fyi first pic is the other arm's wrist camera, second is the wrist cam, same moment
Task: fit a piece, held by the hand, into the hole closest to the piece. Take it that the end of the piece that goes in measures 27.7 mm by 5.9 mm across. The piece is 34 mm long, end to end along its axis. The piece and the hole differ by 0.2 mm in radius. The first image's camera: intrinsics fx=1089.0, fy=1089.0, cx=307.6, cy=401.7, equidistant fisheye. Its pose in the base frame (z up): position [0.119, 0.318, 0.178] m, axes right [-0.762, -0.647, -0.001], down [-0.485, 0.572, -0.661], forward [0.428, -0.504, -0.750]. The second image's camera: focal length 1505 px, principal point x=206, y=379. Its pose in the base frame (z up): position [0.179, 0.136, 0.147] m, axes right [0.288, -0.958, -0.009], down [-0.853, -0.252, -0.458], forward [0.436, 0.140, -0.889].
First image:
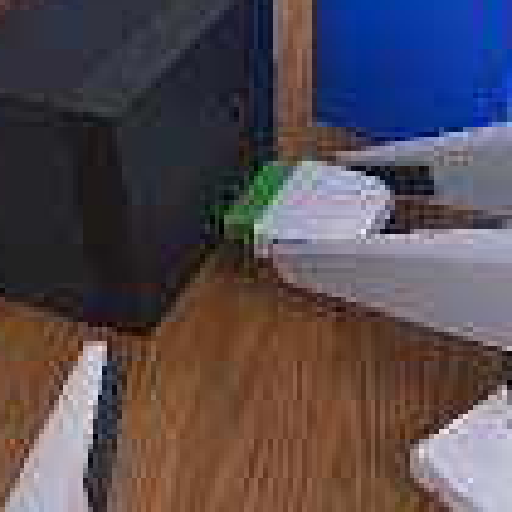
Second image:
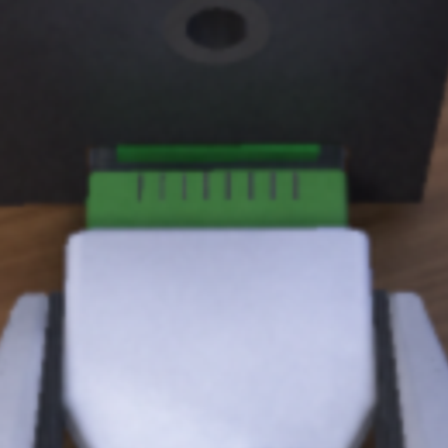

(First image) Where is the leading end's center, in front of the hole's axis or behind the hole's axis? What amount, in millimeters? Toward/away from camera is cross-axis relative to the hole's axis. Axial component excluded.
0.0 mm
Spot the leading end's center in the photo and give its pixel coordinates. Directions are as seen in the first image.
x=247, y=196
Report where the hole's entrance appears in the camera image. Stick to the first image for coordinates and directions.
x=236, y=193
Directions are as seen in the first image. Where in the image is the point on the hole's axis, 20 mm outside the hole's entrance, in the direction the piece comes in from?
x=310, y=213
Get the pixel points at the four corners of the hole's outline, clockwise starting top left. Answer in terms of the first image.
x=260, y=153, x=261, y=173, x=211, y=236, x=210, y=216
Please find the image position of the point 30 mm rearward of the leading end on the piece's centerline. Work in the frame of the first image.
x=359, y=226
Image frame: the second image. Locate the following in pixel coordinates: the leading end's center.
x=217, y=185
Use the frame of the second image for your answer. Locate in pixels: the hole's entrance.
x=217, y=162
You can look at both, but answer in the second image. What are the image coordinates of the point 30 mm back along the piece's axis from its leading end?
x=219, y=433
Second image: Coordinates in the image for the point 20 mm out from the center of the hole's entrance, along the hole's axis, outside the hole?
x=218, y=320
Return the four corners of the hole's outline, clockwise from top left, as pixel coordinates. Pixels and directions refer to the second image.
x=87, y=146, x=346, y=144, x=342, y=178, x=92, y=179
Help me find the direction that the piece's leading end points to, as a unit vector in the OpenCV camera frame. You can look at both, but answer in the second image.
[0.00, -0.89, 0.46]
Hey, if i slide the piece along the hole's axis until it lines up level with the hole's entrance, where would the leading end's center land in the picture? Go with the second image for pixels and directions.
x=217, y=162
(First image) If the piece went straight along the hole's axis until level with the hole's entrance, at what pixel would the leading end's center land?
x=236, y=194
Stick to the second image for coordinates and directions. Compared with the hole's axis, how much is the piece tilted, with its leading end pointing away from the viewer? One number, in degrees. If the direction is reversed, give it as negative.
0
